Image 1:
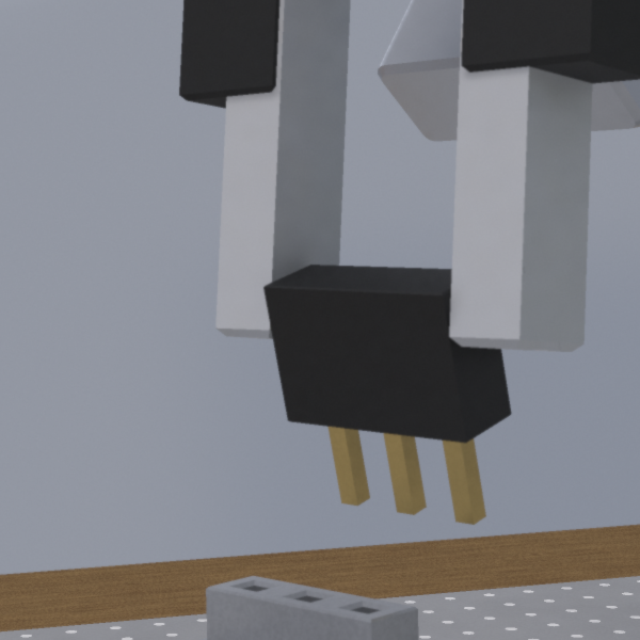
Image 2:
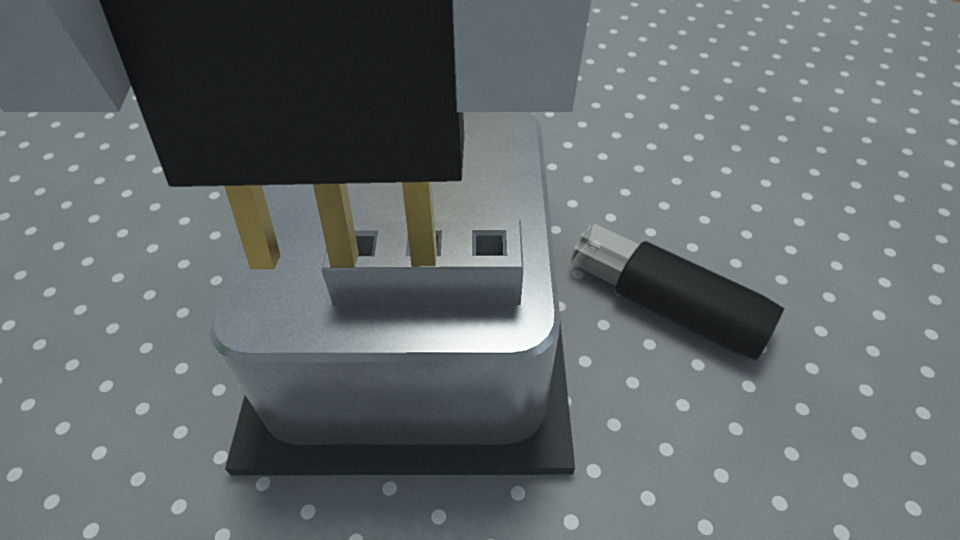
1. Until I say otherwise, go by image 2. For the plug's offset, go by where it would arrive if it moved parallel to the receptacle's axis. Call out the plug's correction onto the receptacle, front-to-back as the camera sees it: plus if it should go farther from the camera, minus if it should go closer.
+12.9 mm
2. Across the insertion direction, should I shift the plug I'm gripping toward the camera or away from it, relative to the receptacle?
I should shift it away from the camera.
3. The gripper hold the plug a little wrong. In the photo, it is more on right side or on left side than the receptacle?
Left side
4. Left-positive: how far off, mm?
13.3 mm
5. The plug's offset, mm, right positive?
-13.3 mm
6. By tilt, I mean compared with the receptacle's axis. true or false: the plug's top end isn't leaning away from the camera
false
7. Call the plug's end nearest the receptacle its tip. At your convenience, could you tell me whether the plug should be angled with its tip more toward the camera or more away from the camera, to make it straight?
Away
